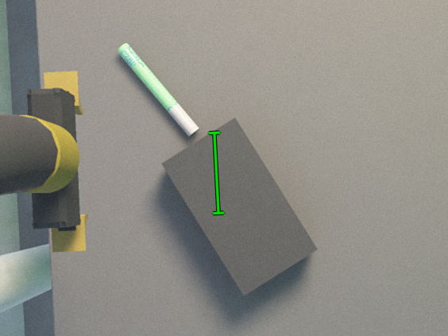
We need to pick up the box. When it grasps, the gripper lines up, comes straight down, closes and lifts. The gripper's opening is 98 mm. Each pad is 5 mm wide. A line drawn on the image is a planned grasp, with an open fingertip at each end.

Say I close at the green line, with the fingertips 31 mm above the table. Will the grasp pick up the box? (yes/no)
no
